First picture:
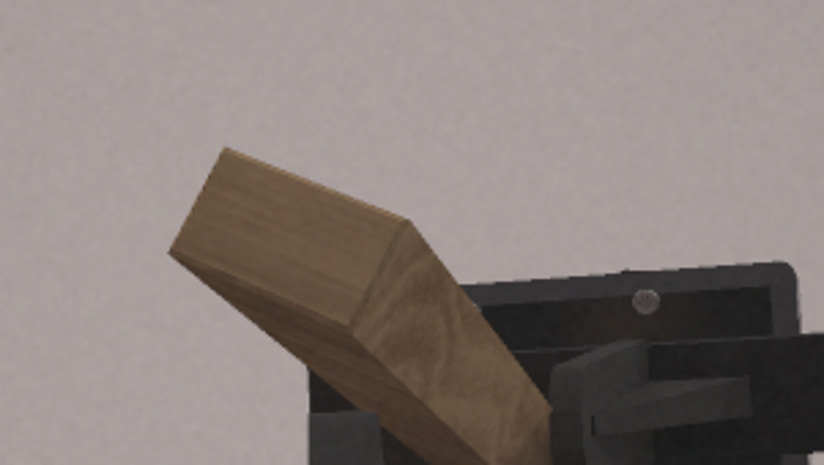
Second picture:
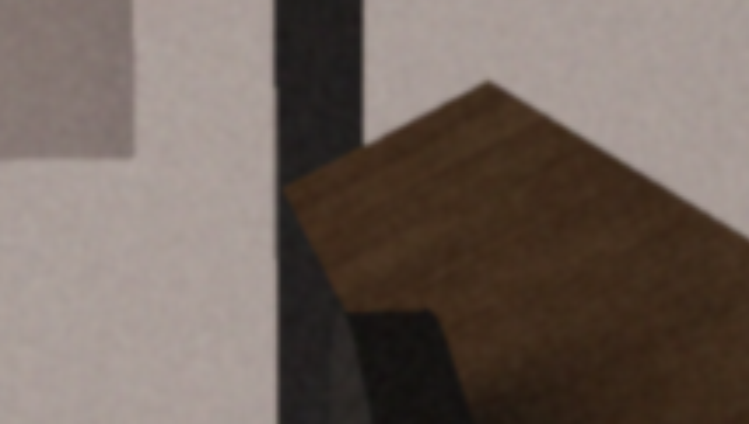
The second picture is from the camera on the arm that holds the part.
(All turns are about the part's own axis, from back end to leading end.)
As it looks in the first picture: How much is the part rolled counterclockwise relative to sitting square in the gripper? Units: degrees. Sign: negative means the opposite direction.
-26.5
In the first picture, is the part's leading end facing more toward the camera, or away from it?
toward
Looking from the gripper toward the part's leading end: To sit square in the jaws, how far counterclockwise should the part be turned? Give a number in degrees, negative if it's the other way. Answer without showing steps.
-26.5
